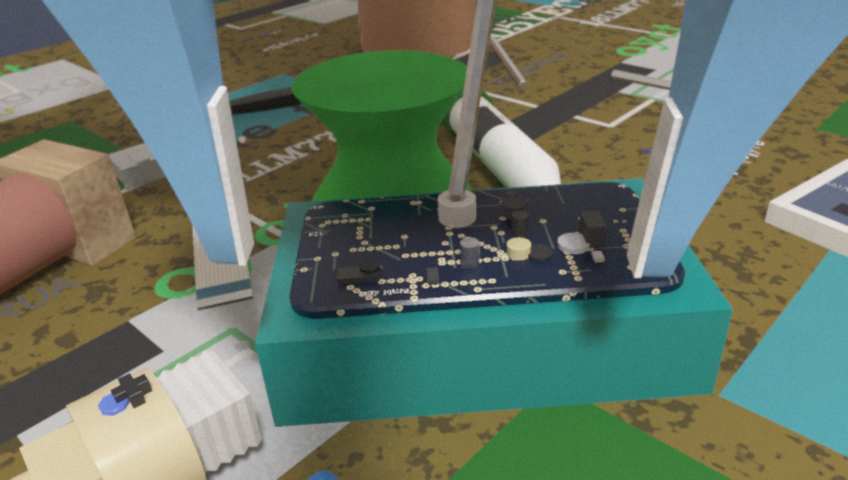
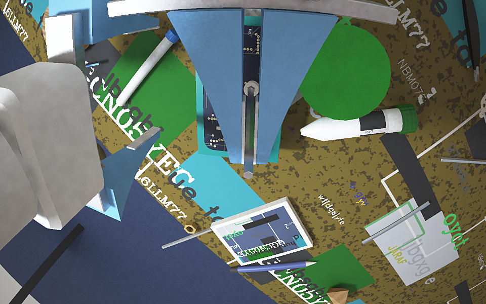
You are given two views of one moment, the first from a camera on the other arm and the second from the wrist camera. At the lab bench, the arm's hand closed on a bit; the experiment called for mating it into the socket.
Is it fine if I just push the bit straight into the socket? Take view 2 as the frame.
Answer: No. Tilt the bit's rear end 8° left and 11° up in the image, pivoting on its tip. Then push it straight in.
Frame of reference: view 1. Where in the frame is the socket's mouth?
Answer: (456, 197)
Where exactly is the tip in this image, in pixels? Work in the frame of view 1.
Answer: (456, 193)
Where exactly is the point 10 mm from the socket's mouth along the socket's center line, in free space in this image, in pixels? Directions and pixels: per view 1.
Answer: (455, 163)
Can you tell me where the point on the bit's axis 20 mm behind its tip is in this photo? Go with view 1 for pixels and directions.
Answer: (468, 121)
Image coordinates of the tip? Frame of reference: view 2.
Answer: (250, 90)
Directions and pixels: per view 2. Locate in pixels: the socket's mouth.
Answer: (251, 89)
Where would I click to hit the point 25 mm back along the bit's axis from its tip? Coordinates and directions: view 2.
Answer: (250, 107)
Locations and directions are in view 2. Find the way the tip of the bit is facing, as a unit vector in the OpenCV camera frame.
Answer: [0.04, -0.61, 0.79]
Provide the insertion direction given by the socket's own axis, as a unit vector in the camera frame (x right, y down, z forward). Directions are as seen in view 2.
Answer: [0.18, -0.43, 0.88]
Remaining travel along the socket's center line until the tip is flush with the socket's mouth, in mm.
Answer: 1.0 mm
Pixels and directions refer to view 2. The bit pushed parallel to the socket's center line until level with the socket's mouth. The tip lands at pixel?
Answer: (251, 89)
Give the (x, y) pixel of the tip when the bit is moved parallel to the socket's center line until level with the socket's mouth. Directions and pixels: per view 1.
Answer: (456, 197)
